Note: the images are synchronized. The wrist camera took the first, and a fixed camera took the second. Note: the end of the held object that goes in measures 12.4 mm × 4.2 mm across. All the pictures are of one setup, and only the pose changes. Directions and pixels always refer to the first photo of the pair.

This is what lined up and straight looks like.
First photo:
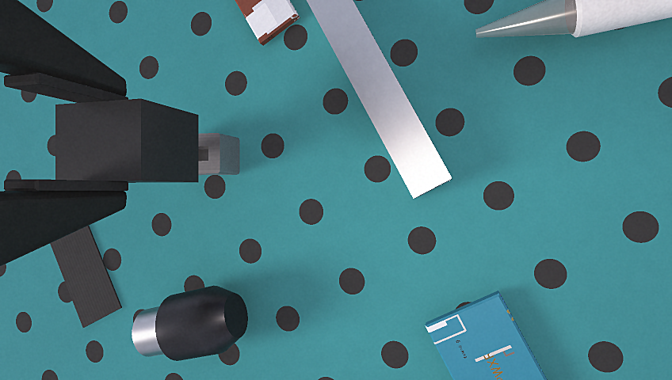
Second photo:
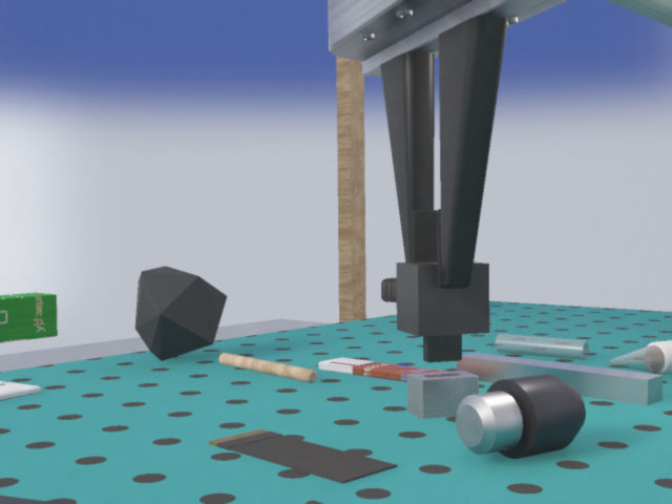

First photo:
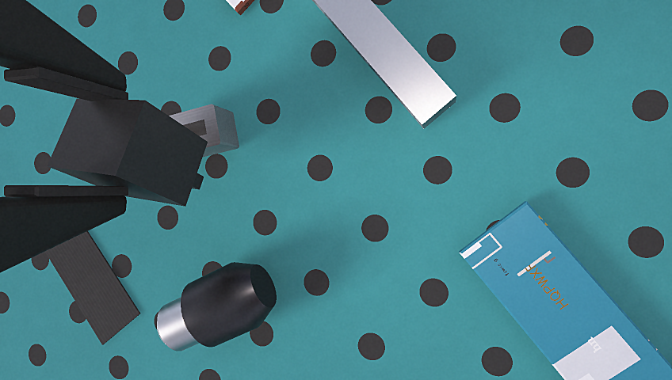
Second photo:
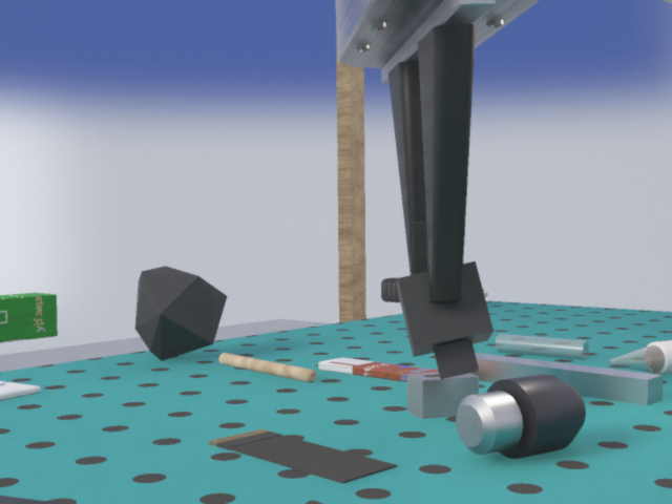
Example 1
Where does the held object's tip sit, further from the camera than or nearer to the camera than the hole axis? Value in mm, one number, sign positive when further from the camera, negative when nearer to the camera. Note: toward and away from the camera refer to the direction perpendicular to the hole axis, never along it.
-4.1

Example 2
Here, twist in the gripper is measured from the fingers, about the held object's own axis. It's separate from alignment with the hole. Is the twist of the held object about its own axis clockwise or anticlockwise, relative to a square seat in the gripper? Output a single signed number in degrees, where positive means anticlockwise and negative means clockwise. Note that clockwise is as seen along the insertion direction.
-7

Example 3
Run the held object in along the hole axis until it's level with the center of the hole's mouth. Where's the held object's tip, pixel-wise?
(192, 181)

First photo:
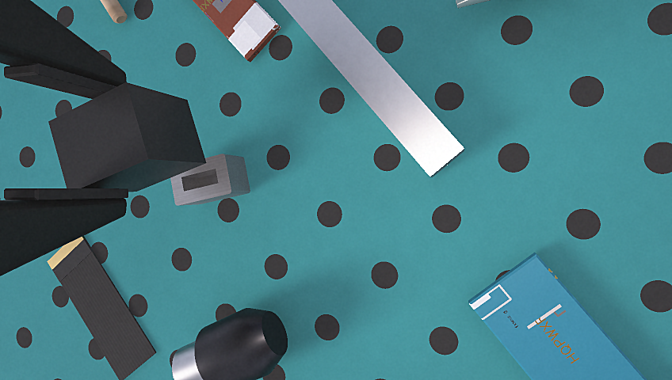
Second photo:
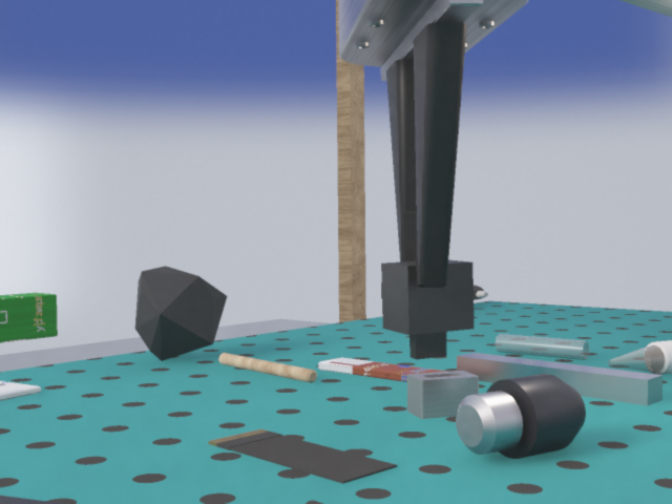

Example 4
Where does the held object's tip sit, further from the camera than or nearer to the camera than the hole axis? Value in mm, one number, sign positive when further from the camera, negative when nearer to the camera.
+3.7

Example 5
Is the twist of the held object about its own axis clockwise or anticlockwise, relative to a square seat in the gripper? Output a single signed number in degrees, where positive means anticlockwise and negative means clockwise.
+18

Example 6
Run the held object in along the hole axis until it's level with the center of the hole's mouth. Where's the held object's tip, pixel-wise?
(192, 150)

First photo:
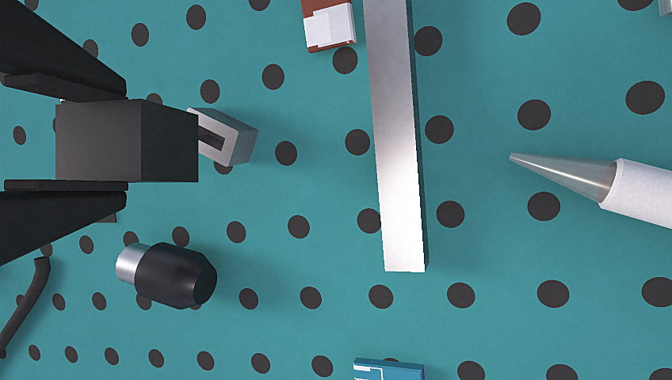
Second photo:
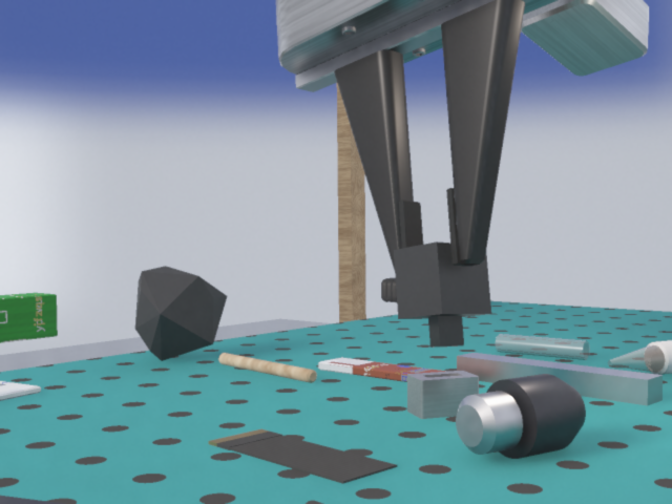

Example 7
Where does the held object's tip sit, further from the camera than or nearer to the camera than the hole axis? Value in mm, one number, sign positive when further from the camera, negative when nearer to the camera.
+2.7

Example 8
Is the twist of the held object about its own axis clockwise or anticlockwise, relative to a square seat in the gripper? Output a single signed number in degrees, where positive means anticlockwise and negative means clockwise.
0

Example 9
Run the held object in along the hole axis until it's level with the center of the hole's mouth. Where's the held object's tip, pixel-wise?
(202, 150)

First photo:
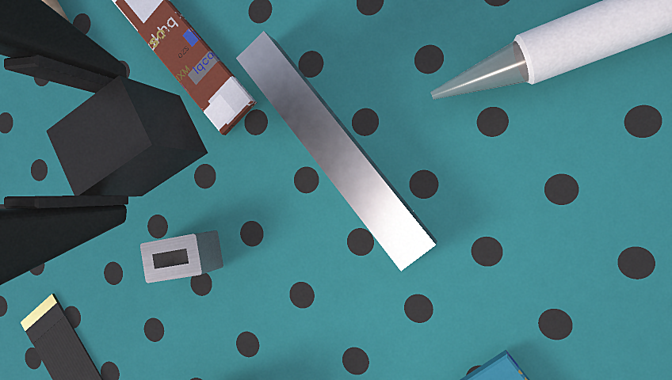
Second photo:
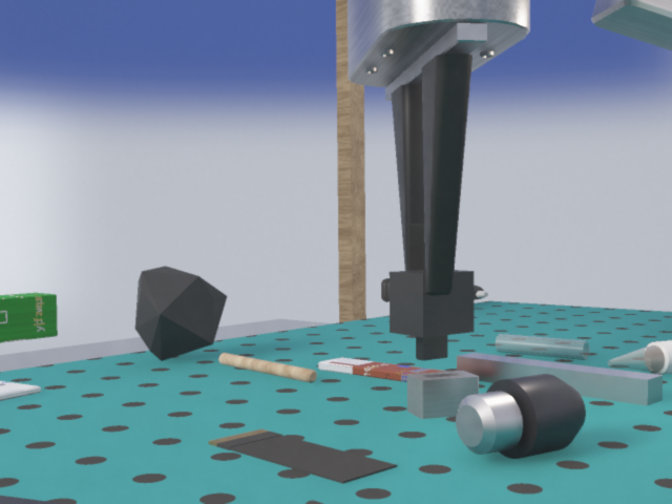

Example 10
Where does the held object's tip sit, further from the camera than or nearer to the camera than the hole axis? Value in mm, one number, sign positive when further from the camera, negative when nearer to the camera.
-6.1

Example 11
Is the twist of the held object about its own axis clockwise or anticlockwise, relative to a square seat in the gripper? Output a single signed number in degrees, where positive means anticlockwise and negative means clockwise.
+29

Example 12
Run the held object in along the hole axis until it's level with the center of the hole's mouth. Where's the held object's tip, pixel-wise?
(182, 149)

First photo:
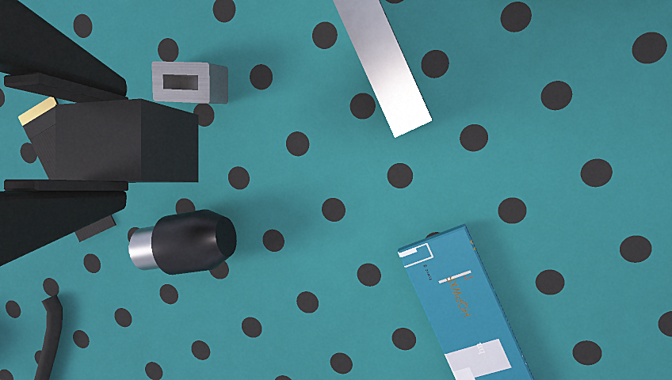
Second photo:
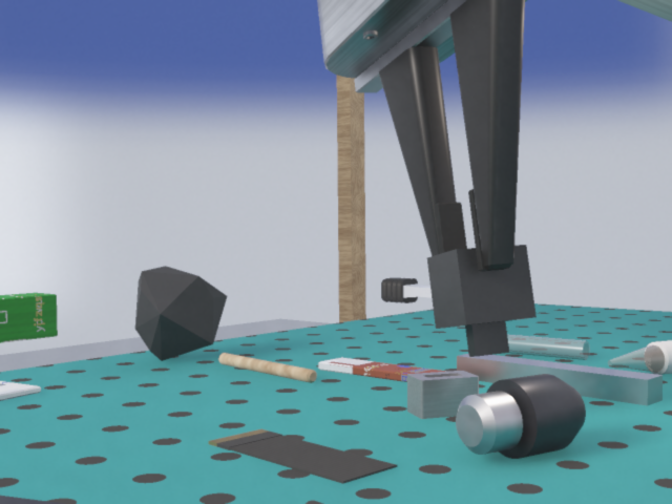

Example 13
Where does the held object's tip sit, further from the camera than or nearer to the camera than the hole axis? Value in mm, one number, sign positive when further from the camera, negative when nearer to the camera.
-4.8

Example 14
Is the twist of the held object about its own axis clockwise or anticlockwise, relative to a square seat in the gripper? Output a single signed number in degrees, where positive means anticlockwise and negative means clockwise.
0

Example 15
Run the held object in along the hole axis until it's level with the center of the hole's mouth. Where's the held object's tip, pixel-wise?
(198, 149)
